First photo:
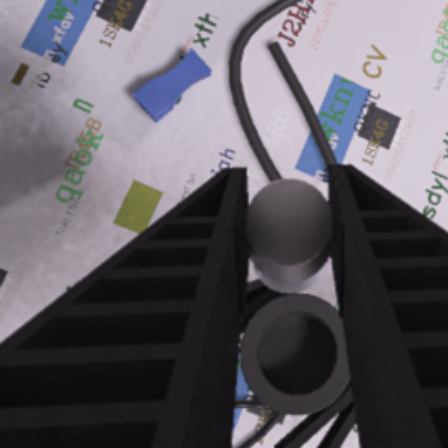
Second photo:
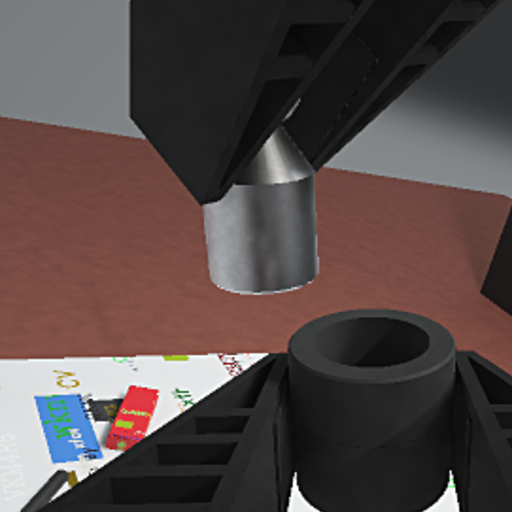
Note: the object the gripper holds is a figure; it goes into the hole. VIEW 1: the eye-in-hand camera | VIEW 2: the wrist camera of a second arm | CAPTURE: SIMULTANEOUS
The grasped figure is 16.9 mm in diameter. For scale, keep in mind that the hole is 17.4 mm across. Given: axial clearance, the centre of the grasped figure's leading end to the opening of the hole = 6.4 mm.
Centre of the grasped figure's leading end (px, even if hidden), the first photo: (290, 253)
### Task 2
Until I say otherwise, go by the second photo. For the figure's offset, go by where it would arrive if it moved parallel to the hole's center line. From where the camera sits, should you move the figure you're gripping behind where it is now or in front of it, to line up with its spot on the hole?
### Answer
In front
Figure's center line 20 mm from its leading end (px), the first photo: (289, 234)
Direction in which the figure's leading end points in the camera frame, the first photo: [-0.03, 0.37, 0.93]
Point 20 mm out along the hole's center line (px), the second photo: (370, 209)
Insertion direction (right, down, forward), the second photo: [-0.01, 0.91, 0.41]
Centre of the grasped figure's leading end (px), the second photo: (265, 275)
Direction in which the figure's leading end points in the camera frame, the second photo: [-0.01, 0.91, 0.41]
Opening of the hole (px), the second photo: (372, 340)
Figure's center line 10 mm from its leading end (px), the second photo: (260, 214)
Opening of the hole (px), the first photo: (297, 352)
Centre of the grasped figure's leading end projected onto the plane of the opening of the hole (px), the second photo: (268, 312)
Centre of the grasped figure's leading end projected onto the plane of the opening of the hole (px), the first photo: (290, 259)
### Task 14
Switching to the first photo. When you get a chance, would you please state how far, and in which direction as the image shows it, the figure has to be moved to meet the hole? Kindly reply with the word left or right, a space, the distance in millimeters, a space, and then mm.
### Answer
right 2 mm
